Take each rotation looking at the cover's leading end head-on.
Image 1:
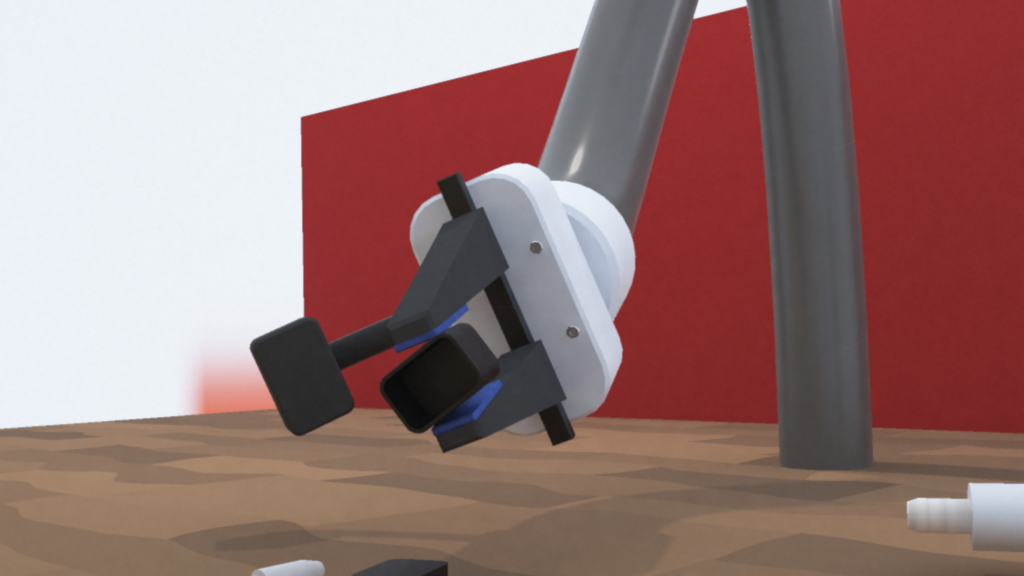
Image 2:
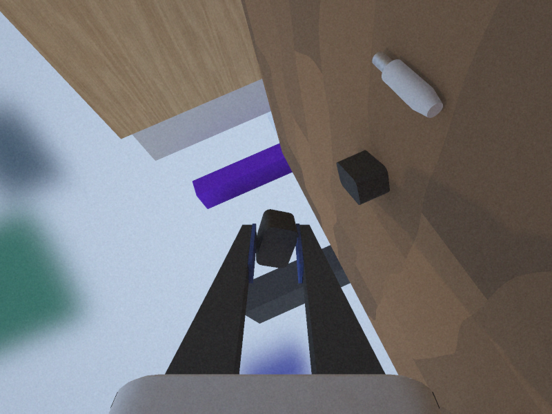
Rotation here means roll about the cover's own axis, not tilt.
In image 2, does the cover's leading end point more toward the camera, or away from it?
Away
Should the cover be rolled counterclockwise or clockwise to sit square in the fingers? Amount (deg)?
16° clockwise
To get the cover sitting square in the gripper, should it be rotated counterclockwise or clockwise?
Clockwise
